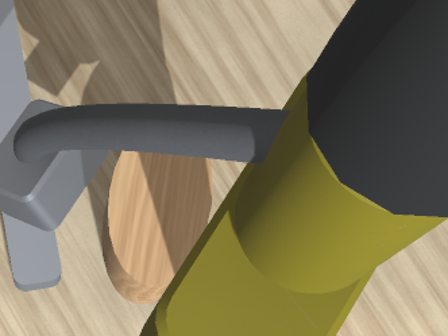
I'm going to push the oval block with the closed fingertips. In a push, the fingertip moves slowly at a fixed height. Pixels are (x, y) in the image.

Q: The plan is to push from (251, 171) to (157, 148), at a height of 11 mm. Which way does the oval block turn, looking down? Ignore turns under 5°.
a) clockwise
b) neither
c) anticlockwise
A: c

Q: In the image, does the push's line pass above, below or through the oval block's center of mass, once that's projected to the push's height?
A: Above it

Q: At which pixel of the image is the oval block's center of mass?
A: (154, 211)

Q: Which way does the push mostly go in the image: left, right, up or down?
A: left
